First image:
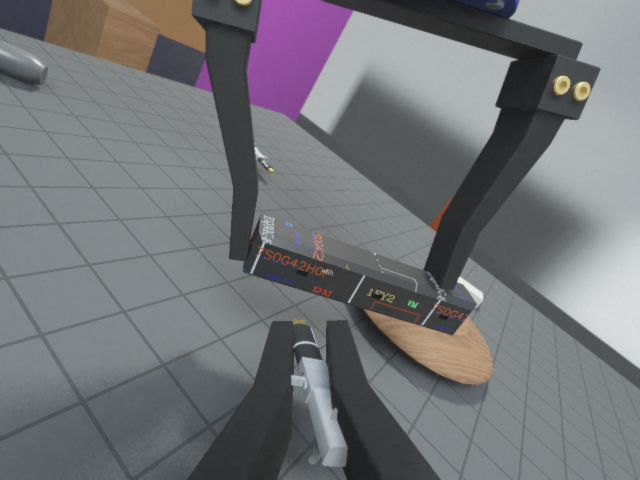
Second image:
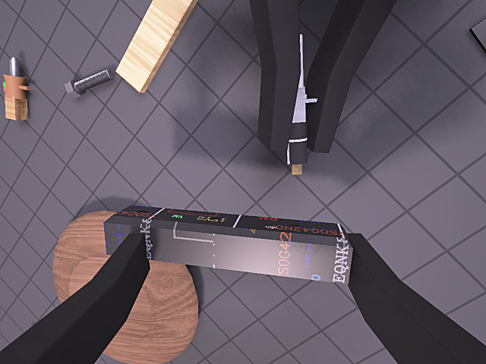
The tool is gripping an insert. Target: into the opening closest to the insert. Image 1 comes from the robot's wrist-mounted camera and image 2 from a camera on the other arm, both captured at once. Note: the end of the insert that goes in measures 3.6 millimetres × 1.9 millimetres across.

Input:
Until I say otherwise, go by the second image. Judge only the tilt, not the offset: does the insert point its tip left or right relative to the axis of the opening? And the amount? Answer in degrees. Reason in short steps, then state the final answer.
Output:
Tip at (297, 173)
20 mm back along its center line: (295, 121)
If it were straight, that would be at (301, 120)
The difference has a component of 5.6 px left
At about 2.81 px/mm, that's 5.6 / 2.81 = 2.0 mm
Its rear end leans asin(2.0 / 20) = 6° that way, so its tip points right
Answer: right, 6°
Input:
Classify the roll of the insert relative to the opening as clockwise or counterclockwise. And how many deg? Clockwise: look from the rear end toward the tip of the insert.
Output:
0°
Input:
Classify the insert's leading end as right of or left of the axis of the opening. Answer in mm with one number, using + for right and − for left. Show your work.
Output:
Tip at (297, 173), opening at (294, 225)
Gap along the axis ≈ 18.7 mm
Pushed straight in, it lands at (293, 219)
Its miss has a component of 1.1 px left
Scale that way ≈ 2.63 px/mm
Offset = 1.1 / 2.63 = 0.4 mm
Answer: -0.4
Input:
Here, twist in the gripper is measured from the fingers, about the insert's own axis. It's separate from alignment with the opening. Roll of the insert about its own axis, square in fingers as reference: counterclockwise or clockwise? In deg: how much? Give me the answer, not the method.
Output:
clockwise, 22°
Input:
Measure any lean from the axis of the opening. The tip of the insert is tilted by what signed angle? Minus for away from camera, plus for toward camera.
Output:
-8°
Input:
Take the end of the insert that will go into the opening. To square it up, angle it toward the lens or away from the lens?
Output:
Toward the lens
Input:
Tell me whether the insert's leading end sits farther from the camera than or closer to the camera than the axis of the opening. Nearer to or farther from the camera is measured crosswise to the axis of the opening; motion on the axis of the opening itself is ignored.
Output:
farther
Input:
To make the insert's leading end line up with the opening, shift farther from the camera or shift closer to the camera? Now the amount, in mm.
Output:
closer, 6.3 mm
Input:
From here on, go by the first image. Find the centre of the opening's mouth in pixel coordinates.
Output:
(302, 273)
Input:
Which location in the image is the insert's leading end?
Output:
(297, 321)
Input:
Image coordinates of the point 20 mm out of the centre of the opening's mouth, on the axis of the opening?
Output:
(304, 309)
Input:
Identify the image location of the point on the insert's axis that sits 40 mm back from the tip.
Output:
(330, 427)
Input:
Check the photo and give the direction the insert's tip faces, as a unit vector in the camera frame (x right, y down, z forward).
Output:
[-0.23, -0.40, 0.88]
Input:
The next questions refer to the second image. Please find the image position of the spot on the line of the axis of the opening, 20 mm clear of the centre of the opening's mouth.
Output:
(298, 173)
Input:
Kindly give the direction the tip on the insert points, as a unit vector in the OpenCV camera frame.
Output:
[0.10, 0.93, 0.35]
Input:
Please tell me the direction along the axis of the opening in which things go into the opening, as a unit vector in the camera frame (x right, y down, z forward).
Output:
[-0.03, 0.97, 0.24]
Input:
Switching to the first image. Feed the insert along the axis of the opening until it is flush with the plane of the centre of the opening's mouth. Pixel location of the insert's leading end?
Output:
(296, 286)
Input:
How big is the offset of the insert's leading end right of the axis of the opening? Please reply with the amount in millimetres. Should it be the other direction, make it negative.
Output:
-2.4
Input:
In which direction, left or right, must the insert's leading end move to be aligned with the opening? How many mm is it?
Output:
right, 2.4 mm
